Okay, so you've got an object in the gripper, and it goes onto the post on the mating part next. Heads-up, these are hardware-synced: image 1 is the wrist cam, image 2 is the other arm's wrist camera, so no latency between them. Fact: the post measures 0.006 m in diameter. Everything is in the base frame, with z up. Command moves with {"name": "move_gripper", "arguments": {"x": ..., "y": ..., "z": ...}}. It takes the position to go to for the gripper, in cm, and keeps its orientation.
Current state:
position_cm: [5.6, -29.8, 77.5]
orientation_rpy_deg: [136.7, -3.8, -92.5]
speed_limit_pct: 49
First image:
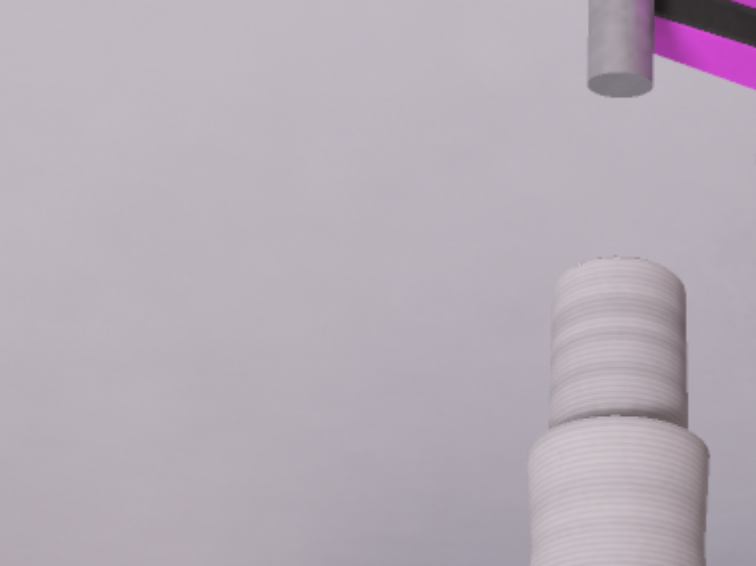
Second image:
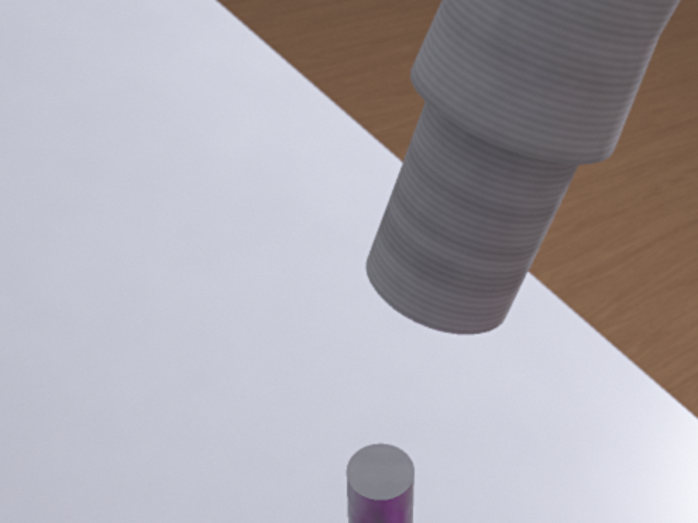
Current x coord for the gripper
5.6
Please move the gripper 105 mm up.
{"name": "move_gripper", "arguments": {"x": 5.6, "y": -29.8, "z": 88.0}}
